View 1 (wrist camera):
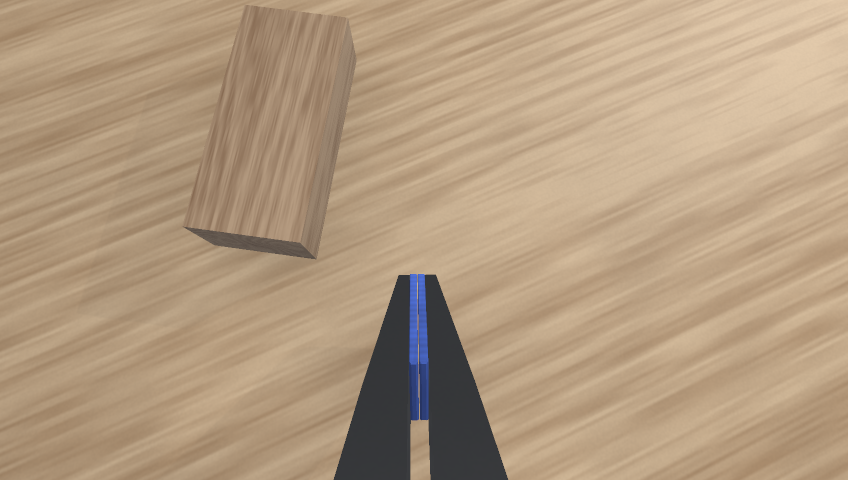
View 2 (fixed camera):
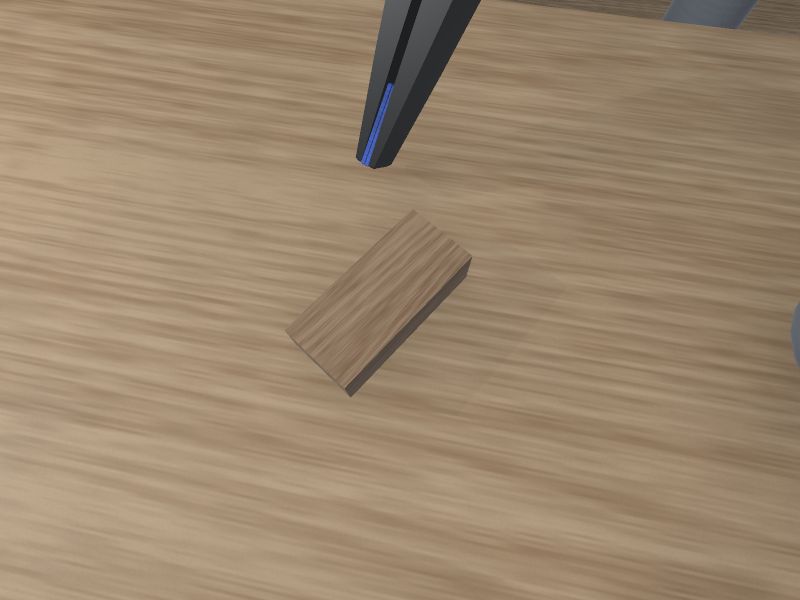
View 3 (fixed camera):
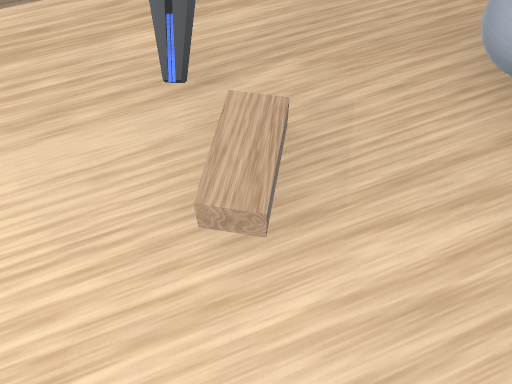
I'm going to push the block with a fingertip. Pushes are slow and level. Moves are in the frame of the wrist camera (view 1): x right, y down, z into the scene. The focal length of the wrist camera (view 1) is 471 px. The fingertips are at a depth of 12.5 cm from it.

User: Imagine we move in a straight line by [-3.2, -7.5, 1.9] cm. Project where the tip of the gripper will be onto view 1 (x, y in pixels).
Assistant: [313, 47]

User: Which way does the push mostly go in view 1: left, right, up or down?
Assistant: up

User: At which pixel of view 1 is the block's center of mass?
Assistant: [280, 132]

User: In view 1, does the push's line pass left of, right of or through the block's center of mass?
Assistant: Right of it

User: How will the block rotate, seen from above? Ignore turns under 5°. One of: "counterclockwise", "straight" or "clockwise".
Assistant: counterclockwise
